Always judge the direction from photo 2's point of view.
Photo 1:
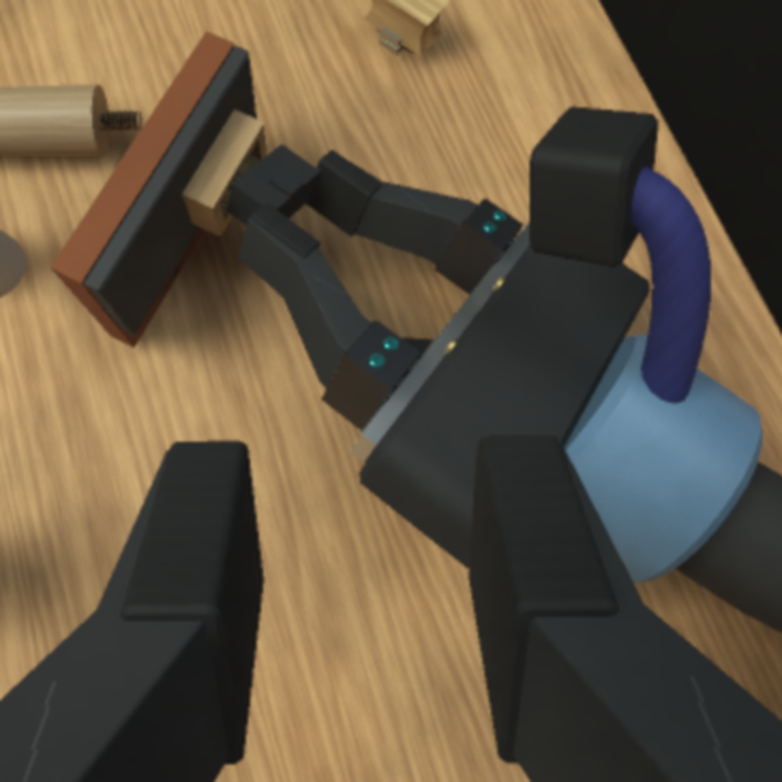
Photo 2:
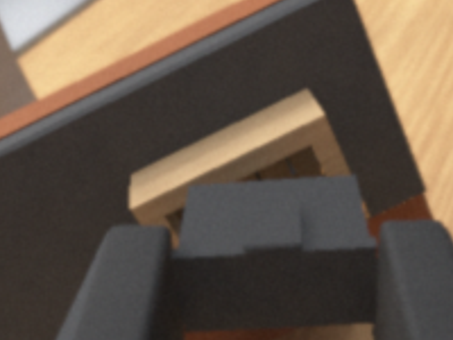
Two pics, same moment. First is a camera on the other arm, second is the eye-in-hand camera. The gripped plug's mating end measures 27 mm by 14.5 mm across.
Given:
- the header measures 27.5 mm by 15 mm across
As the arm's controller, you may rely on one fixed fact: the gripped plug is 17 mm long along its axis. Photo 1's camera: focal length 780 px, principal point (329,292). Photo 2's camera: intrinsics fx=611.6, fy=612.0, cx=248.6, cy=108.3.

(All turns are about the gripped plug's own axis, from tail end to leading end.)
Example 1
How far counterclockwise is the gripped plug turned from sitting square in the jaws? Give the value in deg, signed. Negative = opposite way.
3
